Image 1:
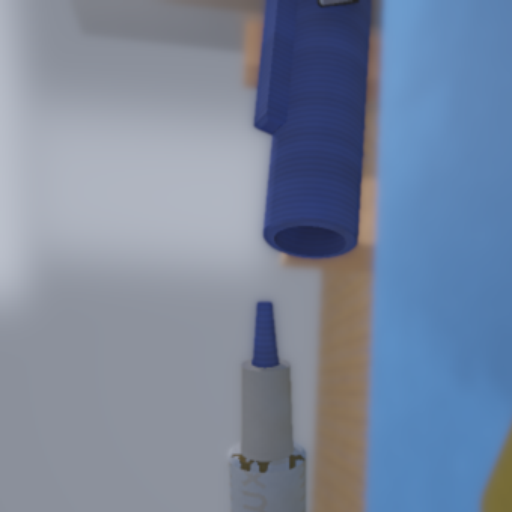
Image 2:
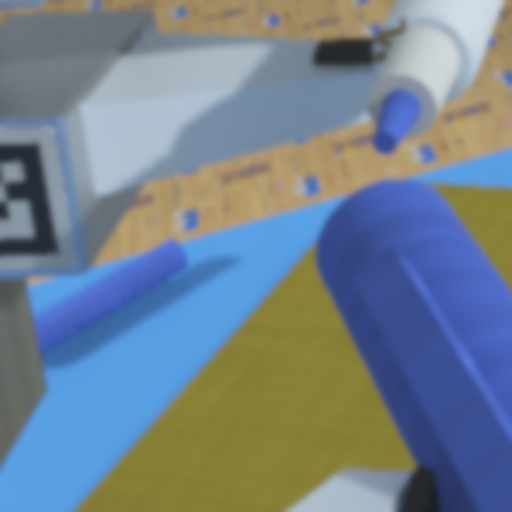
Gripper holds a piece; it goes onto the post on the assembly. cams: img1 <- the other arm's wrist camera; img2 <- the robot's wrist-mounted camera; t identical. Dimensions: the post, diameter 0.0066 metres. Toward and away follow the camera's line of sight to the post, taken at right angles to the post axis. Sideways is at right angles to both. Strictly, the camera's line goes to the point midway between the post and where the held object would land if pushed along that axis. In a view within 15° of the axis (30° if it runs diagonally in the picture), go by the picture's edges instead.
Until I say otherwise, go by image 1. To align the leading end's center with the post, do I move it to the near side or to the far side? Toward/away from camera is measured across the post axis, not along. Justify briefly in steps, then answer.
Image 1: leading end at (310, 241), post at (264, 301)
Image 2: leading end at (385, 240), post at (384, 143)
Let g be the gap along the axis, d the offset away from image 1's camera, and s the offset to the right in image 1
s ≈ 5.1 mm
In image 1 it looks 6.5 mm out along the axis: 0.98 g + 0.19 d - 0.01 s = 6.5
In image 2 it looks 3.2 mm across the axis (right is positive): 0.88 d + 0.48 s = 3.2
Solving: g = 6.5 mm, d = 0.9 mm
Answer: Near side

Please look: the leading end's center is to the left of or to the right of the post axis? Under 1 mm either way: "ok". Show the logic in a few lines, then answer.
Leading end at (310, 241), post at (264, 301)
Gap along the axis ≈ 6.5 mm
Pushed straight on, it lands at (309, 300)
Its miss has a component of 45.1 px right
Scale that way ≈ 8.87 px/mm
Offset = 45.1 / 8.87 = 5.1 mm
Answer: Right

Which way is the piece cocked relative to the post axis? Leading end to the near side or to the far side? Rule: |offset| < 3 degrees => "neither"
Near side
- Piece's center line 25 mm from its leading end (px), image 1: (324, 45)
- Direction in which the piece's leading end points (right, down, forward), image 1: [-0.08, 0.98, -0.20]
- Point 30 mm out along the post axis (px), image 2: (278, 363)
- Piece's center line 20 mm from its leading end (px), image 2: (481, 397)
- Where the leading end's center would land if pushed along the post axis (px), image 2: (401, 200)
